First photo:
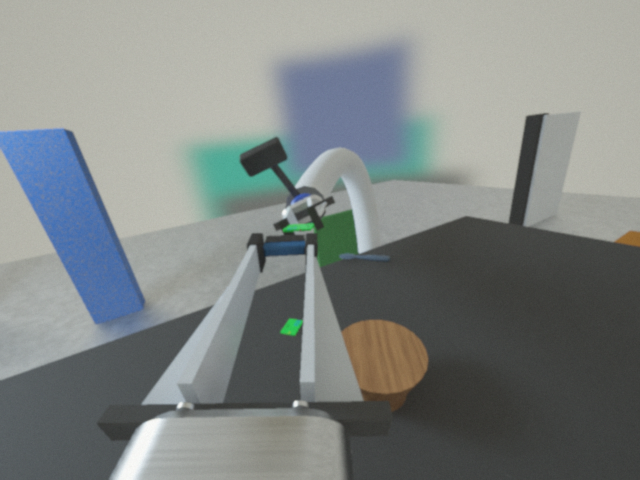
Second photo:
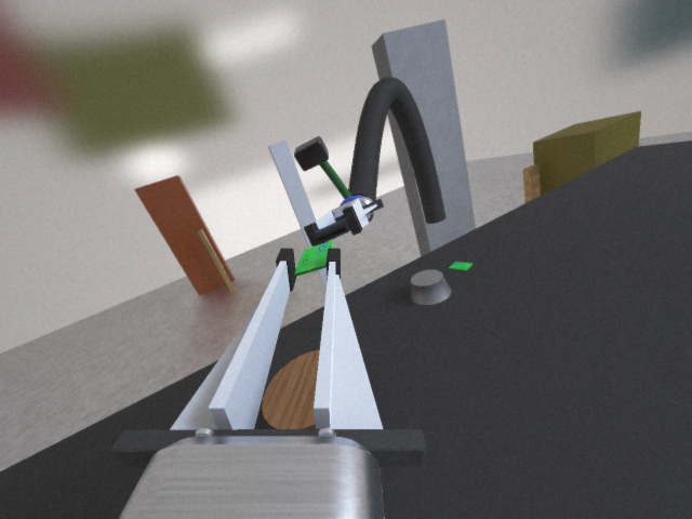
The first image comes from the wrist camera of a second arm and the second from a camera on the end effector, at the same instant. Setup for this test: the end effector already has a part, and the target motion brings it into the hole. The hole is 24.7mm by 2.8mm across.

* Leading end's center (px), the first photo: [296, 230]
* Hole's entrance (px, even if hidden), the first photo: [285, 239]
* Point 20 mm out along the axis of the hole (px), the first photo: [286, 230]
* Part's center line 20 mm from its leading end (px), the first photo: [300, 226]
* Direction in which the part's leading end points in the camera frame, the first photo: [-0.08, 0.20, -0.98]
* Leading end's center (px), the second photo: [318, 246]
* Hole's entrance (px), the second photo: [331, 234]
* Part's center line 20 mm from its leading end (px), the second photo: [313, 260]
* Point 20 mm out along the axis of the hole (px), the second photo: [329, 241]
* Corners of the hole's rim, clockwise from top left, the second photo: [316, 239], [344, 227], [345, 230], [318, 242]
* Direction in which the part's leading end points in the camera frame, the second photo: [0.10, -0.55, 0.83]
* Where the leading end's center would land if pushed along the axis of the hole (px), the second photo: [321, 238]
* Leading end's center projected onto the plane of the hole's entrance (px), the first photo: [297, 238]
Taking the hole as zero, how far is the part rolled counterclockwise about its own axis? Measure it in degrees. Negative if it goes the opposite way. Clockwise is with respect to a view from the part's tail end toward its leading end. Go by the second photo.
-2
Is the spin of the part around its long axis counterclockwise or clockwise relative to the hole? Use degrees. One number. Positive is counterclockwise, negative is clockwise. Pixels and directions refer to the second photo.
-2
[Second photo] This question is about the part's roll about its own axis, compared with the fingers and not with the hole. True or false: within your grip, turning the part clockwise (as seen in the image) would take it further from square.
False
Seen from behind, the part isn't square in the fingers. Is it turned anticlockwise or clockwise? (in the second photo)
anticlockwise
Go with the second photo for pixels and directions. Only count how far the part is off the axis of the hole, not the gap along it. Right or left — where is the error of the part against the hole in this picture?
Left
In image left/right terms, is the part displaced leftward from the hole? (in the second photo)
Yes
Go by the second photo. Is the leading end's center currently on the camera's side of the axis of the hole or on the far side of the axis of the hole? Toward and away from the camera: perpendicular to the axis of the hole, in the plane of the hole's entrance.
Far side
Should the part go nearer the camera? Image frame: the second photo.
Yes
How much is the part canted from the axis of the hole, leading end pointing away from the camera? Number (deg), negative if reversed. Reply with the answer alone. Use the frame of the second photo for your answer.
-14
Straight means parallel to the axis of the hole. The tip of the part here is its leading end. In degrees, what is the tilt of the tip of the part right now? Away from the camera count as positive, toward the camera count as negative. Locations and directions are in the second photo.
-14°
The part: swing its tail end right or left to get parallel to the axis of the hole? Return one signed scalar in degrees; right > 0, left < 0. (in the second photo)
2
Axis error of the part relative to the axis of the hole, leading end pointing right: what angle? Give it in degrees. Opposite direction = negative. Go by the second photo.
2
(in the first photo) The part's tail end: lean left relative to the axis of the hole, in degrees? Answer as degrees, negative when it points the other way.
-11
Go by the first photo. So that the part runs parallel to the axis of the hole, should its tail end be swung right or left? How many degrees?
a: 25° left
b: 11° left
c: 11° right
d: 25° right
b
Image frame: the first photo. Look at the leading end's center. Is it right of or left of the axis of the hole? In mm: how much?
8.9 mm right
